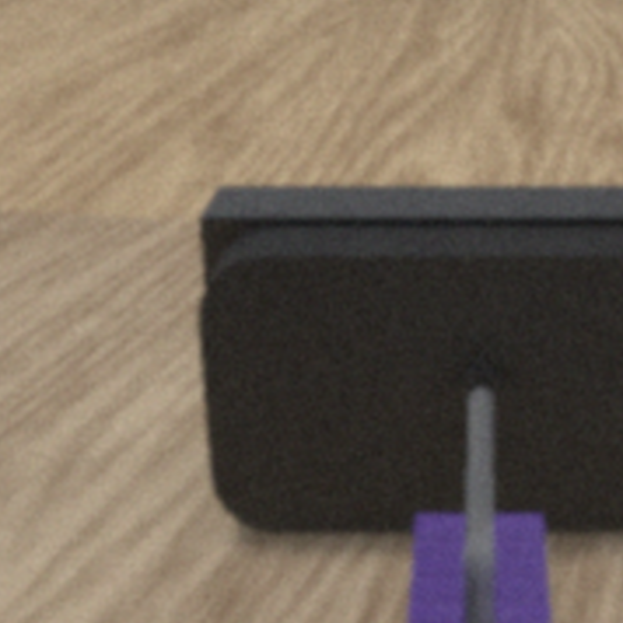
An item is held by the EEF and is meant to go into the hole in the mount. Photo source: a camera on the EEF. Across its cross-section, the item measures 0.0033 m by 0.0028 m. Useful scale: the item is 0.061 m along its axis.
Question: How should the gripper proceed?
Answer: It's lined up and straight, so guide it straight in.
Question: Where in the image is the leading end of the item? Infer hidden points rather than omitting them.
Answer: (480,398)
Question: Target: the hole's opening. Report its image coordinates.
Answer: (480,393)
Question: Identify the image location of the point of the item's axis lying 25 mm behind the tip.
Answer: (480,479)
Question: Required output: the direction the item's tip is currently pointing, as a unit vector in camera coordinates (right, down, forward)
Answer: [0.00, -0.40, 0.92]
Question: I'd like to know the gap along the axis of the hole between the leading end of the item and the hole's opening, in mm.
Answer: 2.2
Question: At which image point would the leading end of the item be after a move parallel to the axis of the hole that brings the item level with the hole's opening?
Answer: (480,392)
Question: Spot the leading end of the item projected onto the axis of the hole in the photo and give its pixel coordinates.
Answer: (480,399)
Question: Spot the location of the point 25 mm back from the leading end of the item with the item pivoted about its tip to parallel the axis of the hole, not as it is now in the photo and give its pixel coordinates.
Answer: (481,478)
